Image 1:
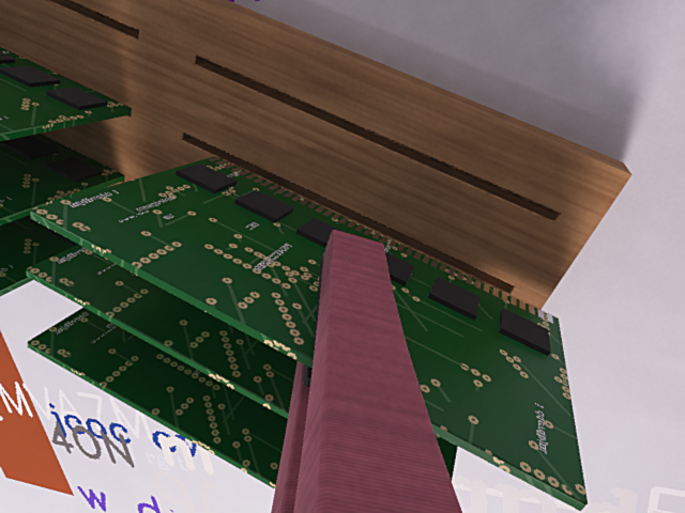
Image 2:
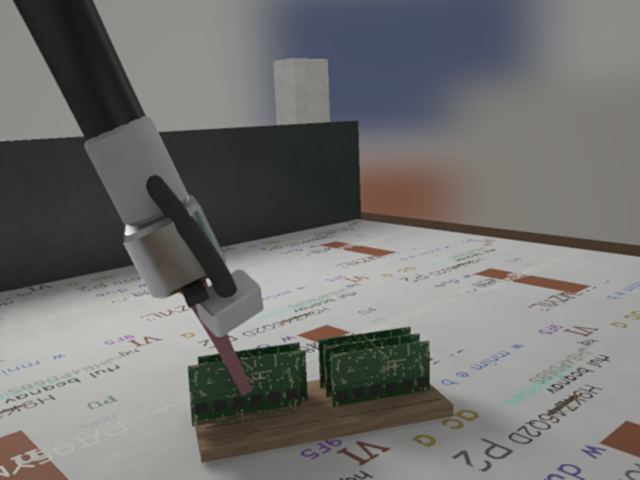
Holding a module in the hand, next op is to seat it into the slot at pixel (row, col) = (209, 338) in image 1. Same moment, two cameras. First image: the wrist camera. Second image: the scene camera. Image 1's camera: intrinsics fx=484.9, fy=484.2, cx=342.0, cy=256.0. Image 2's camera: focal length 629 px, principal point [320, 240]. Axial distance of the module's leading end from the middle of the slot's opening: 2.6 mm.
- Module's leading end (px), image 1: [375, 235]
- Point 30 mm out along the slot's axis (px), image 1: [281, 261]
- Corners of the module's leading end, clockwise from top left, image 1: [222, 159], [549, 313], [545, 319], [221, 165]
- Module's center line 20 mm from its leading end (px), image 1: [347, 267]
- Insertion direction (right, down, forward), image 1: [0.33, -0.39, 0.86]
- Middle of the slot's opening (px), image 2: [261, 418]
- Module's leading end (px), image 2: [247, 417]
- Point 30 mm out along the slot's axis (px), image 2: [259, 382]
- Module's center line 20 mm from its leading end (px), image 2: [246, 393]
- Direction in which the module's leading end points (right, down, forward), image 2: [0.02, 0.97, 0.25]
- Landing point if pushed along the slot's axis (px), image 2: [247, 420]
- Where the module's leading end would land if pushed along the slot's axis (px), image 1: [378, 231]

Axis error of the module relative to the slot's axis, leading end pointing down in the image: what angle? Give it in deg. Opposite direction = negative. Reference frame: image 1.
3

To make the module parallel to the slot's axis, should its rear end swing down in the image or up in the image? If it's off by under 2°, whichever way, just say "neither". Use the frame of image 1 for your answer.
Down

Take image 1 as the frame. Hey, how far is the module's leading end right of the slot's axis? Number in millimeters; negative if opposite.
9.8

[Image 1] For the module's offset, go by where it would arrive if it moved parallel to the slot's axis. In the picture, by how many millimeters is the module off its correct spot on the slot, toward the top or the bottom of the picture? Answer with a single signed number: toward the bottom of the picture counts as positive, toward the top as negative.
+4.2 mm

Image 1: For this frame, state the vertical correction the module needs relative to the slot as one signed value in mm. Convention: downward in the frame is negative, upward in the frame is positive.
+4.2 mm

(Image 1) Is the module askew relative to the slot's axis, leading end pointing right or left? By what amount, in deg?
1° left

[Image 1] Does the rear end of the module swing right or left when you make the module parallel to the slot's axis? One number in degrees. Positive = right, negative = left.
-1

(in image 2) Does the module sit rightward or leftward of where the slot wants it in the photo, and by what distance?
Leftward, 10.6 mm
